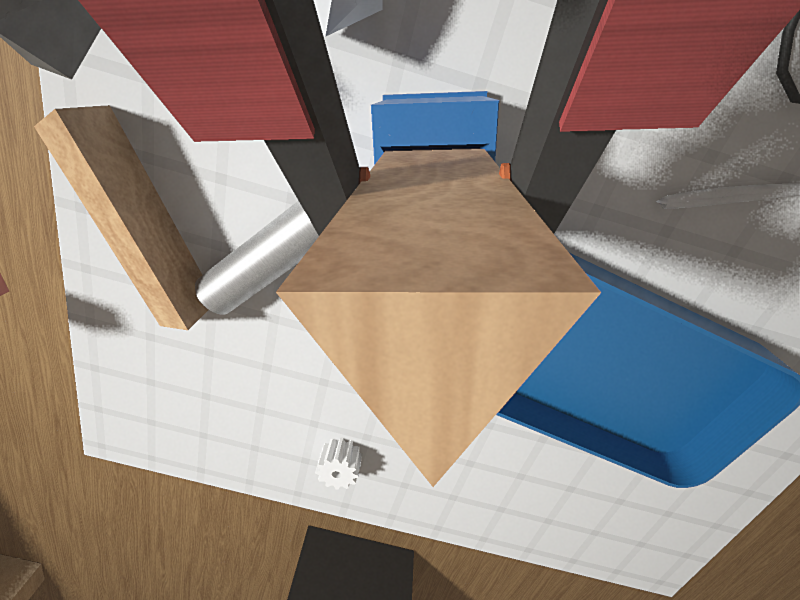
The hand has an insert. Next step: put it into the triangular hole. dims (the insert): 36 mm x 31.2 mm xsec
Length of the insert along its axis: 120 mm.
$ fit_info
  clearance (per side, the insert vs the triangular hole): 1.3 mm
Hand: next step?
It's lined up and straight, so slide it straight in.

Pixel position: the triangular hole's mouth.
(434, 177)

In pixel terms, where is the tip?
(434, 179)

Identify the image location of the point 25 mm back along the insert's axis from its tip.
(434, 194)

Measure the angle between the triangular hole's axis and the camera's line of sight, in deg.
10.9

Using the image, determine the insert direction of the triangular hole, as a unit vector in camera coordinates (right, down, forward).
[0.07, -0.45, 0.89]

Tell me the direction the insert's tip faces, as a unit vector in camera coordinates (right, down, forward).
[0.07, -0.45, 0.89]

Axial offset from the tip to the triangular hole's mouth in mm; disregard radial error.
Hard to tell from nearly end-on: roughly 0 to 8 mm. A side view would help.

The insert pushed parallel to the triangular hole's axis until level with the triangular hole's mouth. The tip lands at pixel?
(434, 177)

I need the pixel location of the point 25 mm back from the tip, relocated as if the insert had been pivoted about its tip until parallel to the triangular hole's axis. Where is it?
(434, 194)

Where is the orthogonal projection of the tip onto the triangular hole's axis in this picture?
(434, 179)
